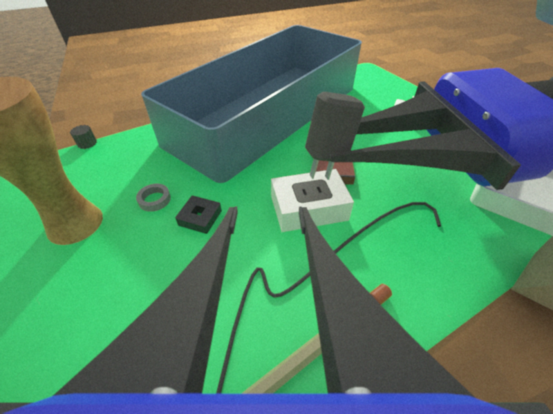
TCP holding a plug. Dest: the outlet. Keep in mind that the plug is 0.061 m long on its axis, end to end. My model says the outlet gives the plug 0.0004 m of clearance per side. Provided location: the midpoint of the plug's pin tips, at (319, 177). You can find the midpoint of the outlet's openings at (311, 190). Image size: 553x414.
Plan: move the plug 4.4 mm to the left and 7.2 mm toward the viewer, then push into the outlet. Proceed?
No. That move goes the wrong way. Tilt the plug's top 8° to the left and 17° toward the viewer, pivoting on its leading end. Move the plug 4.4 mm to the left and 7.2 mm away from the viewer. Then guide it straight in.
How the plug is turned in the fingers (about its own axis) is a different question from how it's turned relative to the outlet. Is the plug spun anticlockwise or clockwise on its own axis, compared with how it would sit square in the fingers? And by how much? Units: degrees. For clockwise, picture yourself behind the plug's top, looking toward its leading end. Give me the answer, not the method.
Clockwise, 2°
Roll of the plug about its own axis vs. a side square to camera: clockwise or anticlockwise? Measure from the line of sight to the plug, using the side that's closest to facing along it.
Anticlockwise
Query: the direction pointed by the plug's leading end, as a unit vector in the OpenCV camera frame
[-0.17, 0.84, 0.52]
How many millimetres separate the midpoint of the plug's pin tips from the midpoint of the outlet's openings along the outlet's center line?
21.3 mm
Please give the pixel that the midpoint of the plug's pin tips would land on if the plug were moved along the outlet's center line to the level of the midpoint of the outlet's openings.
(316, 197)
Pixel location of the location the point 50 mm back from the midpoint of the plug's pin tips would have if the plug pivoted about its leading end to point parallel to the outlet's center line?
(326, 120)
